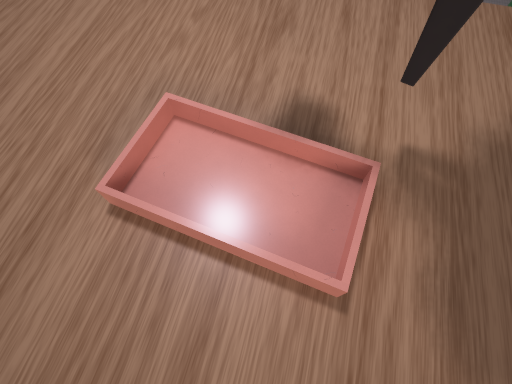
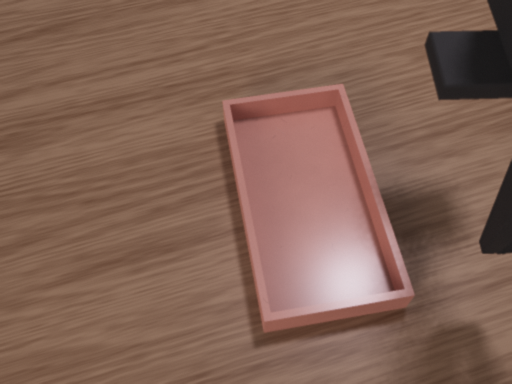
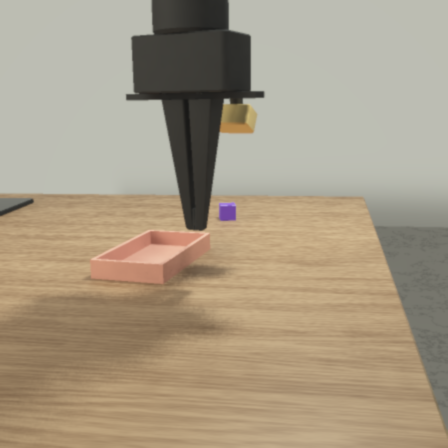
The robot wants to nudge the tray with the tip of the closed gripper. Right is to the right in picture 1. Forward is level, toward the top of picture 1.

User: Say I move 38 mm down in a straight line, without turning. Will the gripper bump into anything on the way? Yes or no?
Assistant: No
